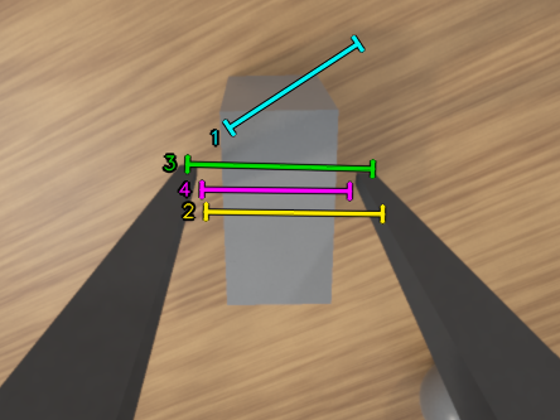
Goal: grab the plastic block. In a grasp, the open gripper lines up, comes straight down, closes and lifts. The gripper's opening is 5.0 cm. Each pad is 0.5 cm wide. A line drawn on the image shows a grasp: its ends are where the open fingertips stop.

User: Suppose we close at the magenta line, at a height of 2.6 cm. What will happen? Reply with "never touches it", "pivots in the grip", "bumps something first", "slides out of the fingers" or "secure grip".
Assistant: secure grip
